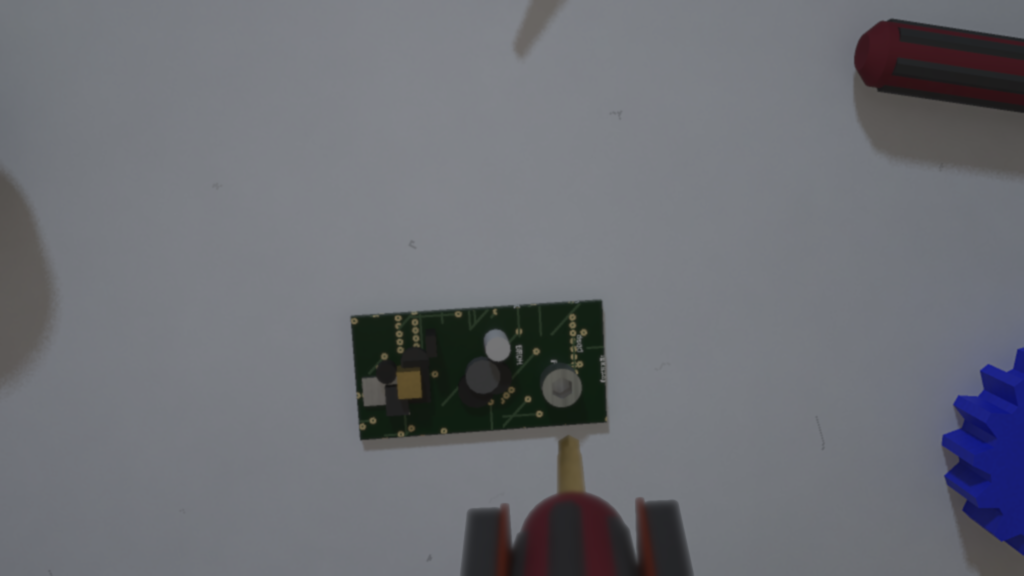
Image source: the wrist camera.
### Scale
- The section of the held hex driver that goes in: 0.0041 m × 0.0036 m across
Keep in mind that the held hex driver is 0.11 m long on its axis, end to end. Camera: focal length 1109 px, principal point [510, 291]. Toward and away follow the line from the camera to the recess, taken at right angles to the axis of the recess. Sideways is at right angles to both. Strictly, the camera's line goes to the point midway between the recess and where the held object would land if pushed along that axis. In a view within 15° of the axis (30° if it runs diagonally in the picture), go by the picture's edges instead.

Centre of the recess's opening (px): [562, 388]
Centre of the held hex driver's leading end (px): [569, 446]
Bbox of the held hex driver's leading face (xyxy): [558, 435, 579, 456]
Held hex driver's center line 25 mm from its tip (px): [570, 479]
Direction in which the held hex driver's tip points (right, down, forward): [0.04, -0.07, 1.00]
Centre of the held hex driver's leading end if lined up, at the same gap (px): [589, 444]
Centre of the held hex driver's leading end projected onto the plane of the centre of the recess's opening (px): [545, 389]
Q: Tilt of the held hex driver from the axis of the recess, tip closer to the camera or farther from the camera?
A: Farther
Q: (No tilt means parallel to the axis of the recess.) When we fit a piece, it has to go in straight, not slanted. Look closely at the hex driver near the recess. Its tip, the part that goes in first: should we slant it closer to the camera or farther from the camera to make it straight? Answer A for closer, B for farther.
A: A
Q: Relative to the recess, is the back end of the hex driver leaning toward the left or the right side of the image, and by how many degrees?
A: Toward the left side, 4 degrees
